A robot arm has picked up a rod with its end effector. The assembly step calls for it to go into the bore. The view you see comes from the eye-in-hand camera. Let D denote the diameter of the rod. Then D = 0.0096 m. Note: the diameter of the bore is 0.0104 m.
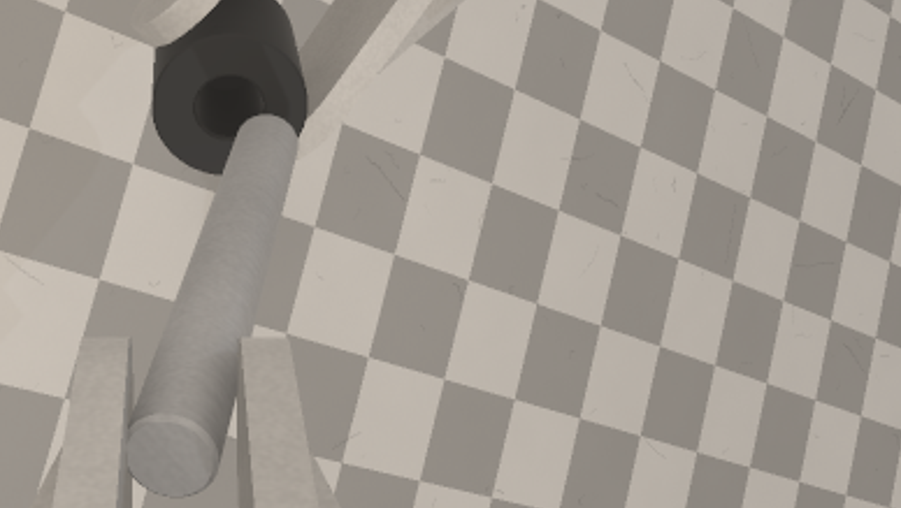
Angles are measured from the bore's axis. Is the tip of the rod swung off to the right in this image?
Yes.
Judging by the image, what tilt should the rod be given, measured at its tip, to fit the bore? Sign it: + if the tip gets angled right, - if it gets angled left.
-10°
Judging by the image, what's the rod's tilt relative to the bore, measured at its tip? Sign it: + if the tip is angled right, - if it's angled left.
10°
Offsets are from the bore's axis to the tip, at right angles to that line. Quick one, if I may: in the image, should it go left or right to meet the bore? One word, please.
left
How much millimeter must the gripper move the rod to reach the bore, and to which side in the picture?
5.2 mm to the left
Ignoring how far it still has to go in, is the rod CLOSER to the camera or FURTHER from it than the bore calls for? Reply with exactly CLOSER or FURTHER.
FURTHER
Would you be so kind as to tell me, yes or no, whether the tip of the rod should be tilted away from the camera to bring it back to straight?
No
